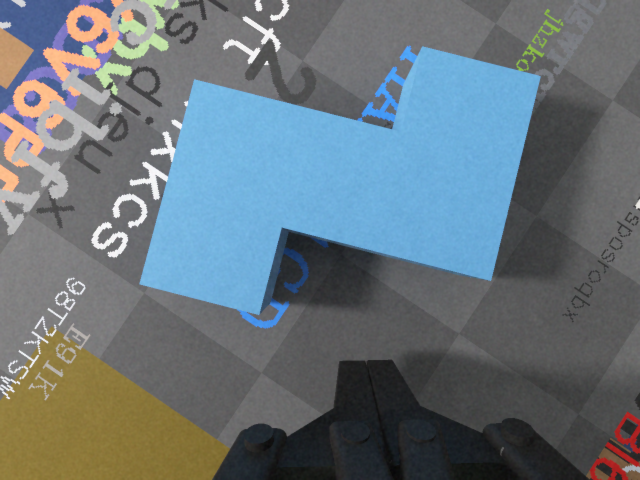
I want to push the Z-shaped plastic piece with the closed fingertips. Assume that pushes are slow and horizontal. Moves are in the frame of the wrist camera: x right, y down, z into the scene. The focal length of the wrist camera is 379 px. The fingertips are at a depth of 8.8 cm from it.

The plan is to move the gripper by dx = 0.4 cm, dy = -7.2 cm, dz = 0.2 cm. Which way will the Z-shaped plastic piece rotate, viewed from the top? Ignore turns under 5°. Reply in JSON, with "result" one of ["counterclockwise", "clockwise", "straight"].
{"result": "counterclockwise"}

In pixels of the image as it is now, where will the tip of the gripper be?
(382, 84)

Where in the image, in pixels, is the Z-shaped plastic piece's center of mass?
(339, 186)

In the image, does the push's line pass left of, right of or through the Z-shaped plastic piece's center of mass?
Right of it
